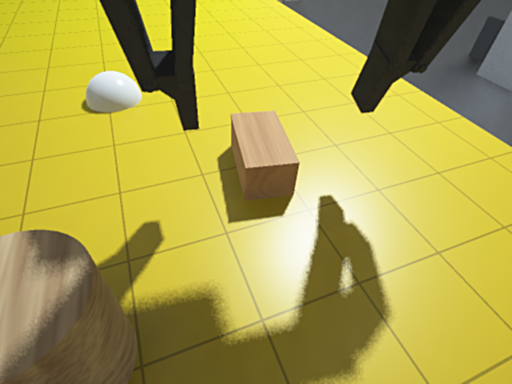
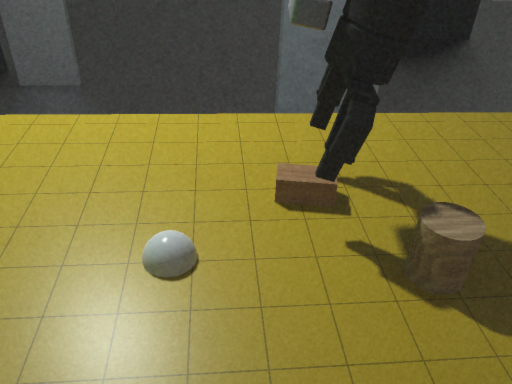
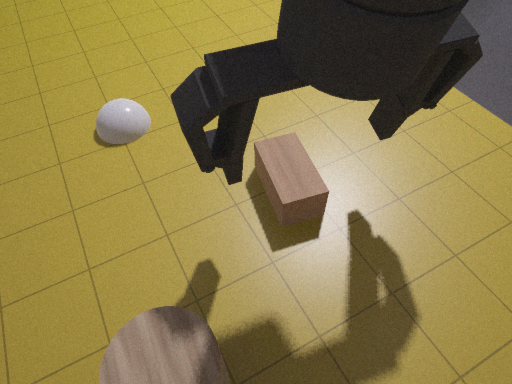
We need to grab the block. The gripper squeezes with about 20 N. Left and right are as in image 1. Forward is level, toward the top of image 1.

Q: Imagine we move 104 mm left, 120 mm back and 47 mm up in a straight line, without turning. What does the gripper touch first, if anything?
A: Nothing
